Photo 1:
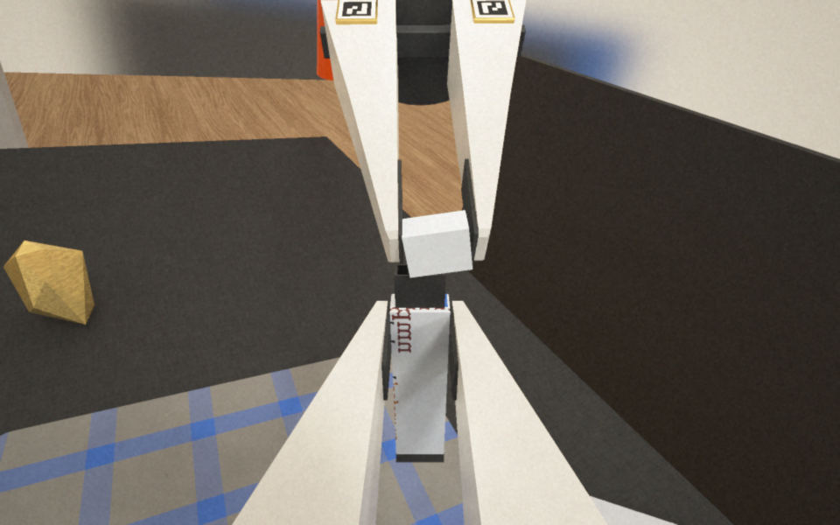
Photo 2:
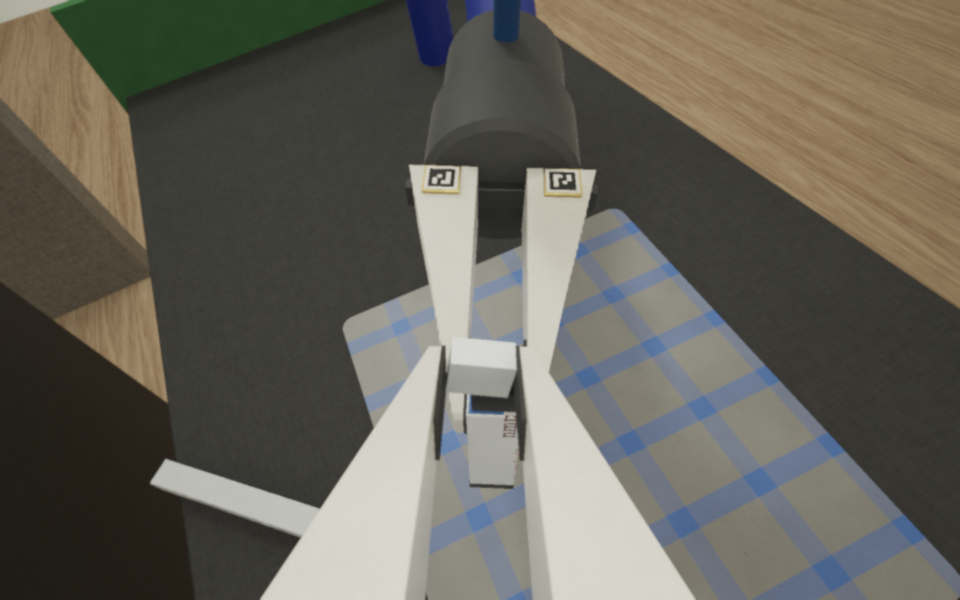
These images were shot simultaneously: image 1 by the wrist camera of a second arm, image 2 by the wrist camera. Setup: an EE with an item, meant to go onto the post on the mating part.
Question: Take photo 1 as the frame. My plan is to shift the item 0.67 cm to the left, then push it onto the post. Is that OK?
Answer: Not yet. Swing the item's tail end 8° to the right and 7° away from the viewer, pivoting on its leading end. Then make that move, and push it straight on.
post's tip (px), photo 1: (420, 269)
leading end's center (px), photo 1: (440, 264)
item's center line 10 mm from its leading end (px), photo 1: (436, 240)
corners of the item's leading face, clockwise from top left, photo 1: (409, 258), (468, 250), (472, 270), (410, 278)
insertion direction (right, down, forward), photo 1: [0.00, 0.85, 0.53]
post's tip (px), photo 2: (496, 385)
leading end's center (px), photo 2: (476, 382)
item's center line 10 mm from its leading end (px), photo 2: (481, 364)
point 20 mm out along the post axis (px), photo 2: (498, 355)
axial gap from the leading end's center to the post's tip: 0.21 cm
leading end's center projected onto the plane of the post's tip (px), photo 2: (476, 385)
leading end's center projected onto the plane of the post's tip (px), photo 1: (440, 269)

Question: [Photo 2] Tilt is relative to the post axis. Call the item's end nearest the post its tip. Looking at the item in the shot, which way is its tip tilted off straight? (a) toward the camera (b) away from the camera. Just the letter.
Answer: a

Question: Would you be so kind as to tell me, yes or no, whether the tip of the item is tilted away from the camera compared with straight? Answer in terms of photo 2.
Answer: No
